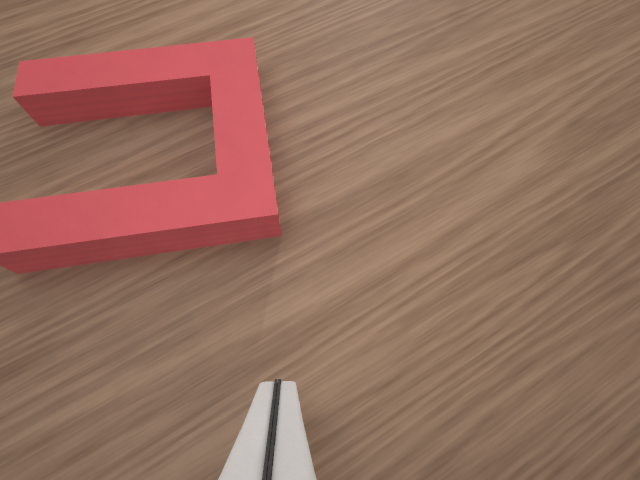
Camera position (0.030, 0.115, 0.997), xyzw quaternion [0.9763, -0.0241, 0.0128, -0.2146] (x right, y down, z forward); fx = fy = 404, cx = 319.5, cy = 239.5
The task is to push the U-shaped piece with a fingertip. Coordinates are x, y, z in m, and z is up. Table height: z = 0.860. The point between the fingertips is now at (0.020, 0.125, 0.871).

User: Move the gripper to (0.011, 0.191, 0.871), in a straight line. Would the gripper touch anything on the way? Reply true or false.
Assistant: true

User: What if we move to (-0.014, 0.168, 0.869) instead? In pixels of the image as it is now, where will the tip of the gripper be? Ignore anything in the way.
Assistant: (174, 261)

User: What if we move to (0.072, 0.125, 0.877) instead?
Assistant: (460, 377)

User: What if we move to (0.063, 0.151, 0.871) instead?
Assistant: (409, 299)
